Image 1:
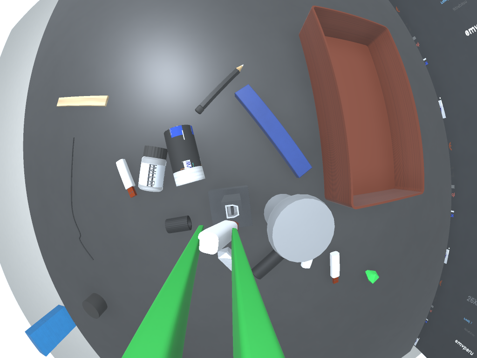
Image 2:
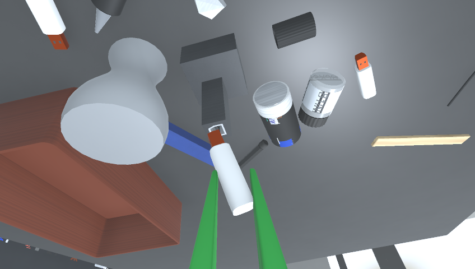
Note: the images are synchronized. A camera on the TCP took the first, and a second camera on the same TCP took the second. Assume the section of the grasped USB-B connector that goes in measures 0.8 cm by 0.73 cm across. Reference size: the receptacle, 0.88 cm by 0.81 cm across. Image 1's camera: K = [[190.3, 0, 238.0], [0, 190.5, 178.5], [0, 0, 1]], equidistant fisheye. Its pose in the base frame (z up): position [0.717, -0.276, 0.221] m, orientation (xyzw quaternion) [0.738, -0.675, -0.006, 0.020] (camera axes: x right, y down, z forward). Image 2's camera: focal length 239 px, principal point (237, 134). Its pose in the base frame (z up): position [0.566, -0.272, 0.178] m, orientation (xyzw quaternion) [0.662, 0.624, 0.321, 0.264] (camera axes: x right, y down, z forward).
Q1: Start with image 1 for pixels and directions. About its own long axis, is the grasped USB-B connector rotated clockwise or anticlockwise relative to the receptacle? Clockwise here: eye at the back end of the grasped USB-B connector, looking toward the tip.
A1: Clockwise
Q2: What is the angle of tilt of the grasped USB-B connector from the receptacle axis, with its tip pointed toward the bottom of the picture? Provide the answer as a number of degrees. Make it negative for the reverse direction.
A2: 5
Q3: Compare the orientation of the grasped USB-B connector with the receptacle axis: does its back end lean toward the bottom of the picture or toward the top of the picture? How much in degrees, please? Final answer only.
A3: Up, 5°
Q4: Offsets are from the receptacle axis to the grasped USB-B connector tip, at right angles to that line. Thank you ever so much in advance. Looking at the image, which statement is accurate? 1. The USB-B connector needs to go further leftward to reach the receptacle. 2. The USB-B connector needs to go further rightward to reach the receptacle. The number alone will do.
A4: 1
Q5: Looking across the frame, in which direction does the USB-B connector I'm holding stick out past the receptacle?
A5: To the right.
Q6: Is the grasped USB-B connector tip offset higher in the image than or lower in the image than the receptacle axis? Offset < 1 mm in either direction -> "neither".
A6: Lower
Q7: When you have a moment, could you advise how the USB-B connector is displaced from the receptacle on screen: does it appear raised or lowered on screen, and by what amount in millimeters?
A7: Lowered, 9.2 mm
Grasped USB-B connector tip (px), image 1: (233, 226)
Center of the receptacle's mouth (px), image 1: (232, 211)
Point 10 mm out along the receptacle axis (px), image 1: (232, 213)
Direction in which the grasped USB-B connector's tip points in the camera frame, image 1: [0.25, 0.06, 0.97]
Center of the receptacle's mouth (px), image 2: (217, 130)
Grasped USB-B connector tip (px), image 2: (213, 134)
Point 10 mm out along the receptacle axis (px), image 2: (217, 142)
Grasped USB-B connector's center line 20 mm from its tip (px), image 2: (224, 161)
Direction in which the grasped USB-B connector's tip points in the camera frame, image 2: [-0.36, -0.74, 0.56]
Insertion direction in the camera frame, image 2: [-0.10, -0.75, 0.66]
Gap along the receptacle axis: 11.3 mm
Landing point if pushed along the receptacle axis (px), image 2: (212, 121)
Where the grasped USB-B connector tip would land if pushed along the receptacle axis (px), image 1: (233, 222)
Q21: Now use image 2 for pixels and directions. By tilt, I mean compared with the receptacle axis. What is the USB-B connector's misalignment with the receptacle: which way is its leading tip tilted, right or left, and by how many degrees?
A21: Left, 16 degrees
